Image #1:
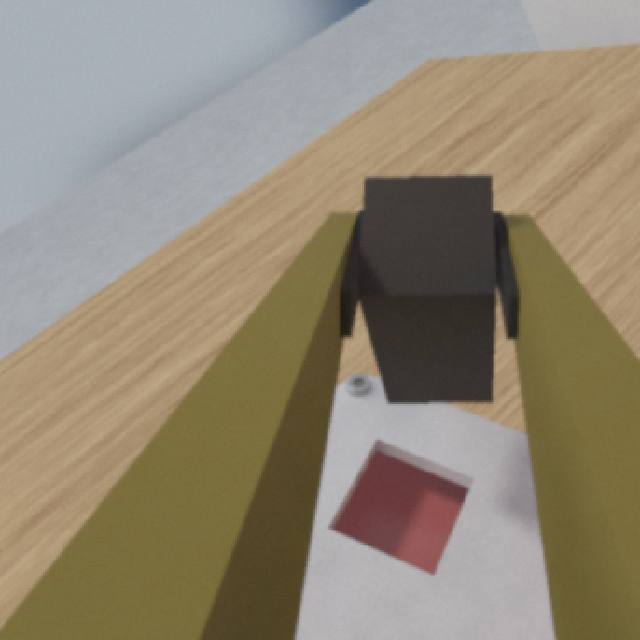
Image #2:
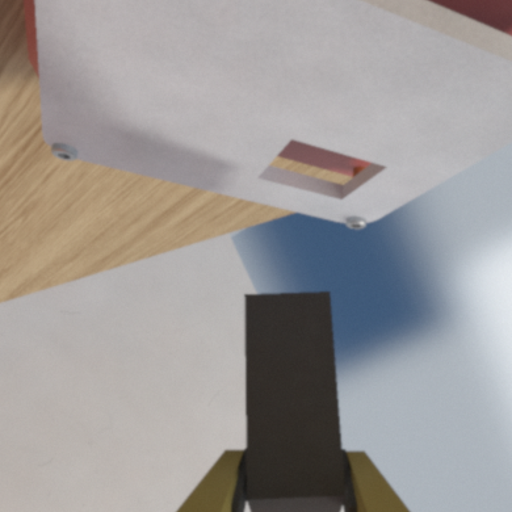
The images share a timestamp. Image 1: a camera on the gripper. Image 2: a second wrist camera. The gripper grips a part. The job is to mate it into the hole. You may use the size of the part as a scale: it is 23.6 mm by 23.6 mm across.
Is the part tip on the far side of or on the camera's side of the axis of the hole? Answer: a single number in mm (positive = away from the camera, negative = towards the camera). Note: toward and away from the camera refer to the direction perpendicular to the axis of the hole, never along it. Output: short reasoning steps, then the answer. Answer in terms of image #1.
Image #1: tip at [440, 352], hole at [403, 502]
Image #2: tip at [287, 315], hole at [319, 172]
Let g be the gap along the axis, d the offset away from image #1's camera, and s the offset to the right in image #1
s ≈ 4.0 mm
In image #1 it looks 32.5 mm out along the axis: 0.54 g + 0.84 d - 0.01 s = 32.5
In image #2 it looks 39.7 mm out along the axis: 0.92 g + 0.4 d - 0.04 s = 39.7
Solving: g = 36.8 mm, d = 15.1 mm
=> +15.1

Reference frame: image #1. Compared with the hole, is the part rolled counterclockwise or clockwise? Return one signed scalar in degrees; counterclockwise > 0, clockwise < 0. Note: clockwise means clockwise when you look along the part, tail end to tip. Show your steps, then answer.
Across its tip, its midline runs from [389, 353] to [491, 351]
Matched to the hole, that would run from [393, 335] to [488, 370]
So it's rolled about 22° counterclockwise
=> +22

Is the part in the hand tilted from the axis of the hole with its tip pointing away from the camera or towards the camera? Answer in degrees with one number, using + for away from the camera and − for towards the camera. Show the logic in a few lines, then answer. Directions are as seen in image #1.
If it were straight, the part would be seen about 42° from end-on
It's seen about 21° from end-on
Its tail end leans 42 - 21 = 21° towards the camera, so its tip points away from the camera
=> +21

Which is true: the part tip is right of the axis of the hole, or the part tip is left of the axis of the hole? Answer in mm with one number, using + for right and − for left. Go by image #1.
+4.0

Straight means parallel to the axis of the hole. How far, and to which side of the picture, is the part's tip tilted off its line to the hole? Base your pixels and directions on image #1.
5° to the right

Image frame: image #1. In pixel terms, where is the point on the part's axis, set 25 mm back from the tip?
[435, 308]

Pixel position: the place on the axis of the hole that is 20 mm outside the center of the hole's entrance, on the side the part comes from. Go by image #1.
[409, 451]

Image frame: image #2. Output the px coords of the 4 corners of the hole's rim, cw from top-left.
[291, 139], [387, 166], [341, 199], [257, 178]

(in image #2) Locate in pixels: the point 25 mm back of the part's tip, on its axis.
[291, 393]

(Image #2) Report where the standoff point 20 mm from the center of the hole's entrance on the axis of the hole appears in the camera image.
[312, 245]

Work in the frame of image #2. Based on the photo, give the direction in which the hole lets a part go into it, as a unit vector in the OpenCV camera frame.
[0.09, -0.99, 0.05]

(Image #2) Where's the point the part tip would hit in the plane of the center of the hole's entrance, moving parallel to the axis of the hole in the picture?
[299, 192]

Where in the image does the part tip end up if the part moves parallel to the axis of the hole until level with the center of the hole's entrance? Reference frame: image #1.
[426, 450]

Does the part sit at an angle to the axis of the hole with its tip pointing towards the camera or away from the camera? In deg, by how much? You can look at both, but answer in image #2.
21 degrees away
